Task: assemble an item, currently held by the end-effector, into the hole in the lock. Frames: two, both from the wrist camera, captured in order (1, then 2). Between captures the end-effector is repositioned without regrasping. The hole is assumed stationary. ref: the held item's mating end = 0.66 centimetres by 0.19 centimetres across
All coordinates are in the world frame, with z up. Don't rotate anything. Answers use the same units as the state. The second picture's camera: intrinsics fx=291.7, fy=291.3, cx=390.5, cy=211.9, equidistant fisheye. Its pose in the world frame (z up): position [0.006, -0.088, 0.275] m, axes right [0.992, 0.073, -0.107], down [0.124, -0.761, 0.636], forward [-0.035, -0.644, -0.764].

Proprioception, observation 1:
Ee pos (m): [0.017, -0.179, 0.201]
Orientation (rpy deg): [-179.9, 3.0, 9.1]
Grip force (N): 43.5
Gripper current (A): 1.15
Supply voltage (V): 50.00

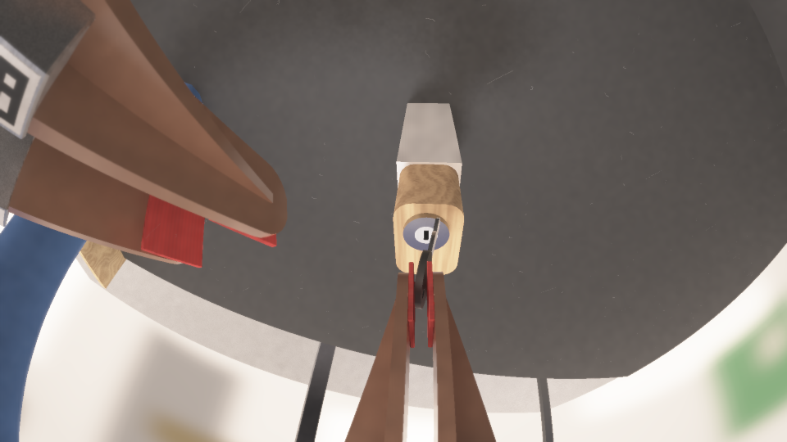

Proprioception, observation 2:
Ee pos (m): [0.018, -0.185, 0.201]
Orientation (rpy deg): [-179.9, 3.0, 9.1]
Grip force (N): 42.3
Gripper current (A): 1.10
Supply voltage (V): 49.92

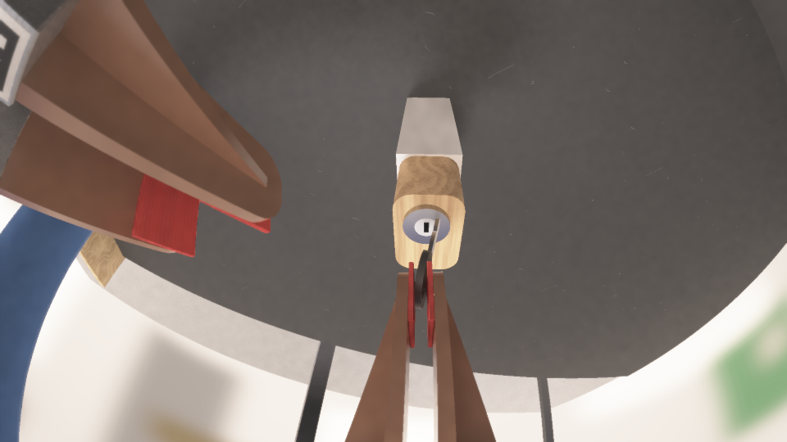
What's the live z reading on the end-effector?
0.201 m
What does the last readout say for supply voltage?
49.92 V
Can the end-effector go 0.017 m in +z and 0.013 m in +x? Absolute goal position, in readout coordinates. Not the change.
[0.031, -0.185, 0.218]
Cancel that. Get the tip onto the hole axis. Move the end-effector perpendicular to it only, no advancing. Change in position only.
[-0.005, -0.007, 0.000]
